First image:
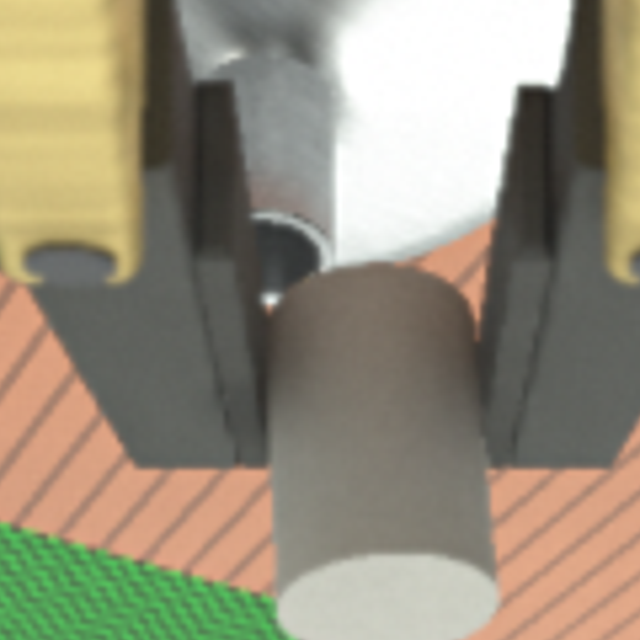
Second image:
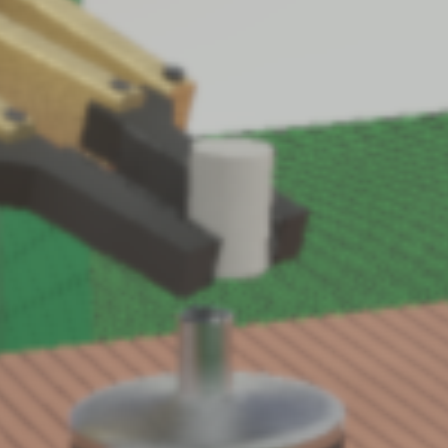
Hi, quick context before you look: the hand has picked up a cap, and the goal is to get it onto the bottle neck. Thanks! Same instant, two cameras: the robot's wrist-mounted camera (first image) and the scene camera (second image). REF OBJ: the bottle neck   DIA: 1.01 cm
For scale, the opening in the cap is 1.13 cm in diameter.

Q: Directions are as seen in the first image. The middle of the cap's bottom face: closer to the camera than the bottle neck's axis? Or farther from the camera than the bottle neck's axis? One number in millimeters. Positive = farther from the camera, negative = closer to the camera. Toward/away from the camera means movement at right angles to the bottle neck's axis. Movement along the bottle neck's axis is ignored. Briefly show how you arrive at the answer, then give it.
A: The first image: leading end at (368,323), bottle neck at (263,259)
The second image: leading end at (225,268), bottle neck at (204,314)
Let g be the gap along the axis, d the offset away from the first image's camera, and s the offset to the right in the first image
s ≈ 7.2 mm
In the first image it looks 4.0 mm out along the axis: 0.77 g + 0.63 d - 0.02 s = 4.0
In the second image it looks 8.0 mm out along the axis: 0.96 g - 0.18 d + 0.2 s = 8.0
Solving: g = 6.6 mm, d = -1.4 mm
=> -1.4
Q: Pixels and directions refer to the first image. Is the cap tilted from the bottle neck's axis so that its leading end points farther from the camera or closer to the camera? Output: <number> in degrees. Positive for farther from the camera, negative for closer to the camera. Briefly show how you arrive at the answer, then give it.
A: Leading end at (368,323)
20 mm back along its center line: (386,586)
If it were straight, that would be at (372,578)
The difference has a component of 8.4 px farther from the camera
At about 8.09 px/mm, that's 8.4 / 8.09 = 1.0 mm
Its rear end leans asin(1.0 / 20) = 3° that way, so its leading end points closer to the camera
=> -3
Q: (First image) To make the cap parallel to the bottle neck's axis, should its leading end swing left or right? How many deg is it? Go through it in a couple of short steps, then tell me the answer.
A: Leading end at (368,323)
20 mm back along its center line: (386,586)
If it were straight, that would be at (372,578)
The difference has a component of 14.8 px right
At about 15.65 px/mm, that's 14.8 / 15.65 = 0.9 mm
Its rear end leans asin(0.9 / 20) = 3° that way, so its leading end points left
=> 3° right
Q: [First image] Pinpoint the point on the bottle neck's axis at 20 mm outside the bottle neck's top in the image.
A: (260,503)
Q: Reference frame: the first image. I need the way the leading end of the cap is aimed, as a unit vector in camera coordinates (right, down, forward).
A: [-0.06, -0.93, 0.37]
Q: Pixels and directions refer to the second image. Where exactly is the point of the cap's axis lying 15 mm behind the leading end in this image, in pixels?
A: (230,184)
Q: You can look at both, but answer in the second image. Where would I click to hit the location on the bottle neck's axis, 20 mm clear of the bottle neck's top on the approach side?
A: (202,202)
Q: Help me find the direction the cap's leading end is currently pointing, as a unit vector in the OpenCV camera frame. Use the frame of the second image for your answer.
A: [-0.03, 0.90, 0.43]
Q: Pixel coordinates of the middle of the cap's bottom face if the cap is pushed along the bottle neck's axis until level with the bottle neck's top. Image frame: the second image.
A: (225,304)
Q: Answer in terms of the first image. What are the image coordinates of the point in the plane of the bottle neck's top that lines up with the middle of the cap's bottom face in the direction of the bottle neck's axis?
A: (367,246)
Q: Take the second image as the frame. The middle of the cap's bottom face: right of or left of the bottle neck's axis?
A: Right
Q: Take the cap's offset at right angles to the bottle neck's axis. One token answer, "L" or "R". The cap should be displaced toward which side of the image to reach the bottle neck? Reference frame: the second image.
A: L
